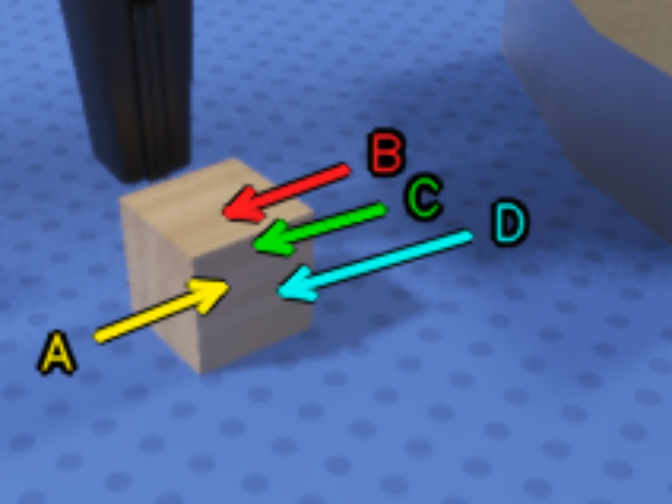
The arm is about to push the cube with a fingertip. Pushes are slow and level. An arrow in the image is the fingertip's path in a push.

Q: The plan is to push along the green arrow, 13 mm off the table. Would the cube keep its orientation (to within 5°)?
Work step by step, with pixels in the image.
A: The push goes from [380, 209] to [260, 244].
In the image, it goes mostly left.
The center of mass is at [217, 263]. Projected to the push's height, it's at [217, 258].
The push's line passes through the center of mass.
Pushing left, through the center of mass, slides it with almost no turn.
Answer: Yes
